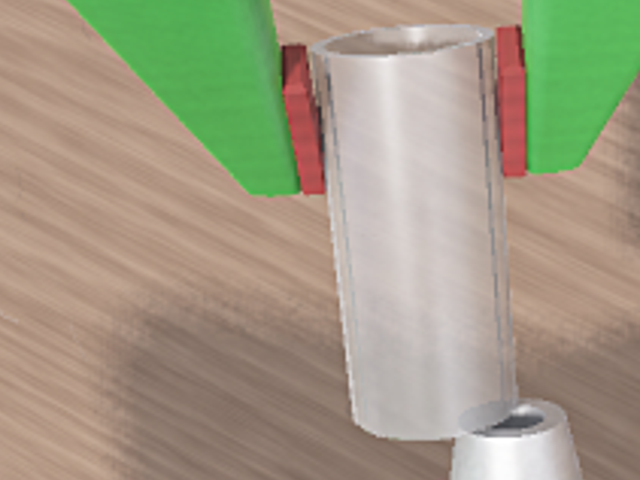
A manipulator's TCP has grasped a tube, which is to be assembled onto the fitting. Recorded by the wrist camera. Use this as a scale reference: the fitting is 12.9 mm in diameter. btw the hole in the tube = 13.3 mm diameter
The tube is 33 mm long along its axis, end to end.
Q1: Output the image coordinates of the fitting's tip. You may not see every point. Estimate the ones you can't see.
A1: (511, 417)
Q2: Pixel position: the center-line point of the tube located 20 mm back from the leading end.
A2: (415, 195)
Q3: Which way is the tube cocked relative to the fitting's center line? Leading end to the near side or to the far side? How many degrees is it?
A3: 0°
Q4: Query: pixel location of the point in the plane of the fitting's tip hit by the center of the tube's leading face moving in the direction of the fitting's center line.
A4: (435, 412)
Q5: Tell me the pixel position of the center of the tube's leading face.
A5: (435, 410)
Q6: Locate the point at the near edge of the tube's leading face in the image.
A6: (436, 441)
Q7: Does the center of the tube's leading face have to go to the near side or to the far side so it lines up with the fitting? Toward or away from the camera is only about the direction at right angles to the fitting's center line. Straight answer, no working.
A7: near side
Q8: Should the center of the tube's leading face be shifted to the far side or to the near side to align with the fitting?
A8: near side
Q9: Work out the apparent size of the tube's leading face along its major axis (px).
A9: 164
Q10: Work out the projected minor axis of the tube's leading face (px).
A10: 58
